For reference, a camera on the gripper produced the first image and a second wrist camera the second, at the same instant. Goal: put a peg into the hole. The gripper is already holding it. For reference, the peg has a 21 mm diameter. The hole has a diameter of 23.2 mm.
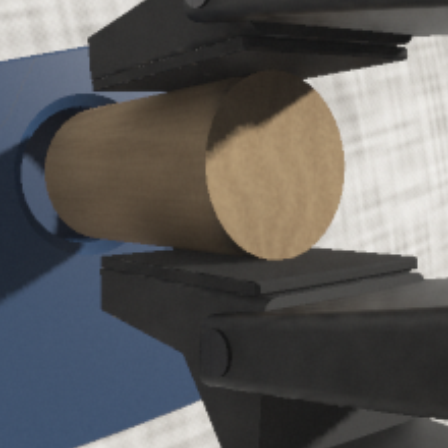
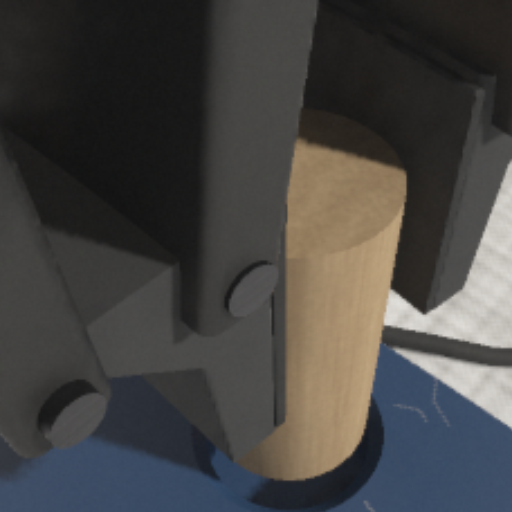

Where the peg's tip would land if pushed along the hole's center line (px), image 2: (288, 430)
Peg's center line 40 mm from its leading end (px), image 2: (291, 203)

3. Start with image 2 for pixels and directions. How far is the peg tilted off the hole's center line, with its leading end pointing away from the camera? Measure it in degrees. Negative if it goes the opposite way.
-0.1

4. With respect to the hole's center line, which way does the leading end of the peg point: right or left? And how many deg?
Right, 0.3 degrees
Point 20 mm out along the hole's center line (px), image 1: (150, 171)
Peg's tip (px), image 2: (288, 411)
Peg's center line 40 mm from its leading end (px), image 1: (260, 165)
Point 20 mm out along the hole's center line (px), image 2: (289, 349)
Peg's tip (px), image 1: (104, 173)
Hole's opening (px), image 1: (89, 174)
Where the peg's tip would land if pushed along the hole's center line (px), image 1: (89, 173)
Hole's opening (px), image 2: (287, 430)
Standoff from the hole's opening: 5 mm

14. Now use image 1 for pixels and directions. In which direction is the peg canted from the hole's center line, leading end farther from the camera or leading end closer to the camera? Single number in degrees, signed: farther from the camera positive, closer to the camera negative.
0.3

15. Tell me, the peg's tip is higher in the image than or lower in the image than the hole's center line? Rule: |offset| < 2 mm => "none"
none
